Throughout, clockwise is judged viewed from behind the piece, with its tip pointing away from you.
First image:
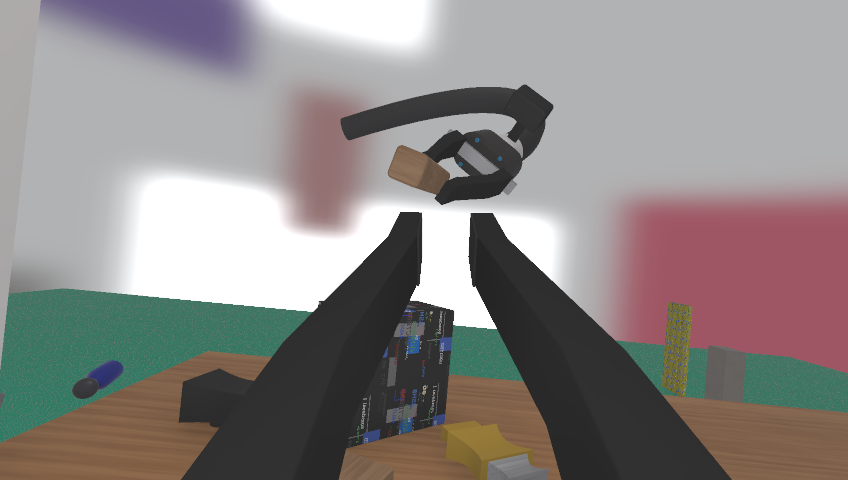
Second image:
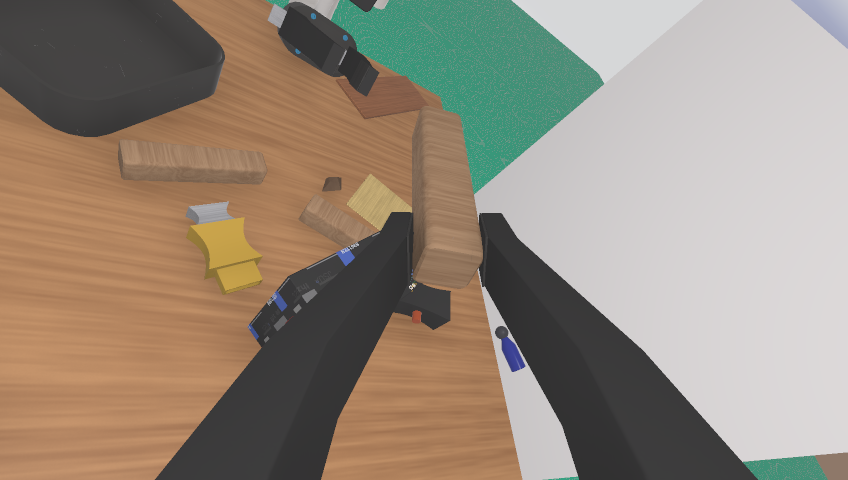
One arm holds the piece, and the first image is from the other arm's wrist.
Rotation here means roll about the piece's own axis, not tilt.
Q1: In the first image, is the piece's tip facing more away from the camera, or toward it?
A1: Toward

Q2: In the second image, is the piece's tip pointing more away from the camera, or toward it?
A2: Away

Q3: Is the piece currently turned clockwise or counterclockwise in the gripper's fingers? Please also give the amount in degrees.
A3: 18 deg clockwise
